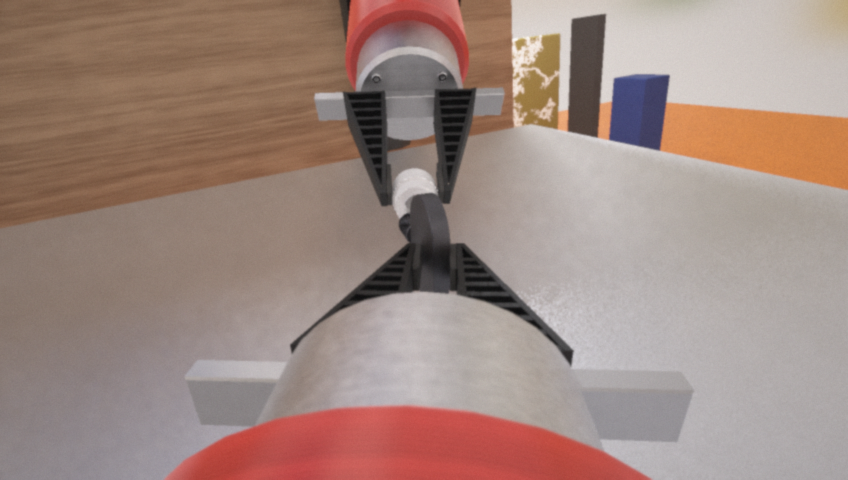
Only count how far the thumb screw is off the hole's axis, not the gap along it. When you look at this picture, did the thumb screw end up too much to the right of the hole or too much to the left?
left
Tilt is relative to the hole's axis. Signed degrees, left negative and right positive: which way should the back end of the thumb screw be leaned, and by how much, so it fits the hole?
-14°
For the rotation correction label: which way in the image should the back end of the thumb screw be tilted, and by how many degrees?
Left, 14°
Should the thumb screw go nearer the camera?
Yes
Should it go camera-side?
Yes.
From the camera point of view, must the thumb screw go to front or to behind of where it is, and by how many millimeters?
To front, 4 mm
